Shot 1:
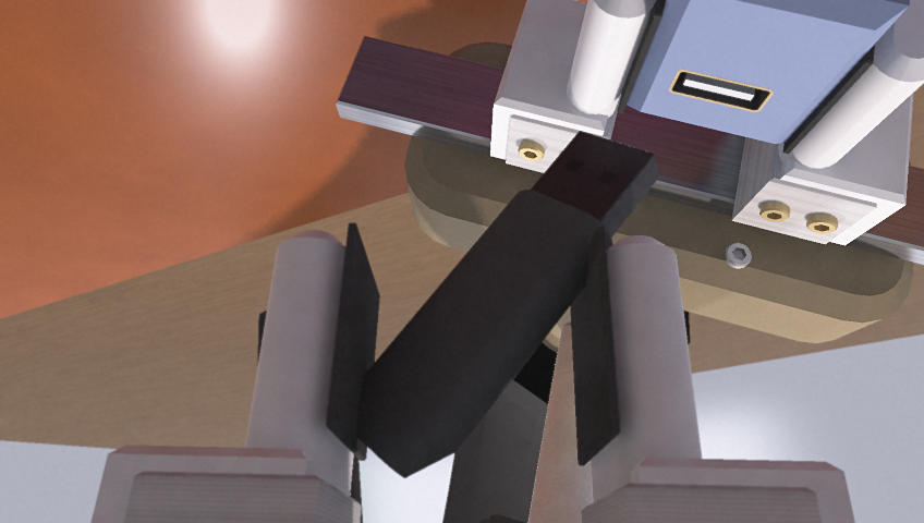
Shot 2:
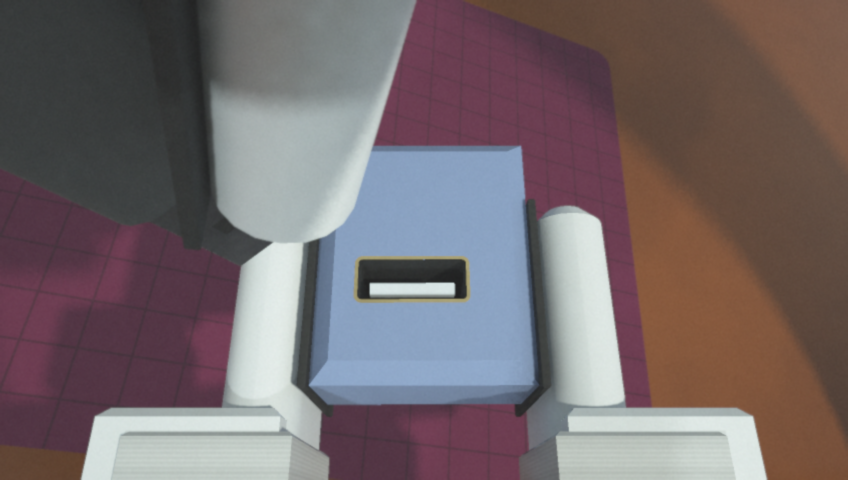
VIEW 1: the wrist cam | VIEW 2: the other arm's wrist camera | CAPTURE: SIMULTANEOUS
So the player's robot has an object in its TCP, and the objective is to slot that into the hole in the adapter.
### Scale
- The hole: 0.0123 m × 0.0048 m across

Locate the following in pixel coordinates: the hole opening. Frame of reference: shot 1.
(719, 91)
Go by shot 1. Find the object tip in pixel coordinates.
(619, 151)
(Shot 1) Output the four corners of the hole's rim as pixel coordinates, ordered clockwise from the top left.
(681, 70), (771, 91), (756, 110), (670, 90)
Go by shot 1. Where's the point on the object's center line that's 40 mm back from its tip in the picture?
(427, 389)
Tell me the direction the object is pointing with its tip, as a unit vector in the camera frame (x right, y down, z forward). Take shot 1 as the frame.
[0.63, -0.75, 0.23]
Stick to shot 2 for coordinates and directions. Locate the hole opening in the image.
(412, 279)
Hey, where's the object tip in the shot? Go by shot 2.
(284, 213)
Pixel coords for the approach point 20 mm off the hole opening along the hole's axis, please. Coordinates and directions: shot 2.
(407, 196)
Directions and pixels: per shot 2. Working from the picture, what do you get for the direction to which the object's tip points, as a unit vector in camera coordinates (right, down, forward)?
[0.38, 0.35, 0.85]
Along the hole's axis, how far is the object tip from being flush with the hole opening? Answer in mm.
14.0 mm
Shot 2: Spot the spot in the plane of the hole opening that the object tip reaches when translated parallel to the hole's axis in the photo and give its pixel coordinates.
(310, 267)
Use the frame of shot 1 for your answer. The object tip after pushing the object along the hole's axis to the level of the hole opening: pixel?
(640, 65)
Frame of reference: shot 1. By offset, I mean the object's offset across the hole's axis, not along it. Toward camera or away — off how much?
3.3 mm toward the camera.
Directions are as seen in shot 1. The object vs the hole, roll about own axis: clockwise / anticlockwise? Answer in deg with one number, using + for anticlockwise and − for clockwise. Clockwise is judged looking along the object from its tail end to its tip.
+28
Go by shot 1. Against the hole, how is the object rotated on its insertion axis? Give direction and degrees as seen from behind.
Anticlockwise 28°
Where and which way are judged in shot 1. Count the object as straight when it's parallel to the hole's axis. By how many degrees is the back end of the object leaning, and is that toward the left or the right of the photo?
22°, toward the left.
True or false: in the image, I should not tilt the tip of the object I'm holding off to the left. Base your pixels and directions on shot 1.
False
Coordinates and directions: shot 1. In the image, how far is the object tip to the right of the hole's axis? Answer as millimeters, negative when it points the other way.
-11.2
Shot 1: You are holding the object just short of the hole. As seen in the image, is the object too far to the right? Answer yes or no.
No
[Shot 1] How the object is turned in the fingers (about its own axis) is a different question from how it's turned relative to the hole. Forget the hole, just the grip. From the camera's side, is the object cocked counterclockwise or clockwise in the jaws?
counterclockwise
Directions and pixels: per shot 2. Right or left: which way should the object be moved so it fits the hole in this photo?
right
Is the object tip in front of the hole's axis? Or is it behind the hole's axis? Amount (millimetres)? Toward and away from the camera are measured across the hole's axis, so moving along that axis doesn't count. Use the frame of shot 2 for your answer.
Behind, 4.7 mm
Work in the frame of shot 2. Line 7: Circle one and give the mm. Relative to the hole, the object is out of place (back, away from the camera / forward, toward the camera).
Back, away from the camera, 4.7 mm
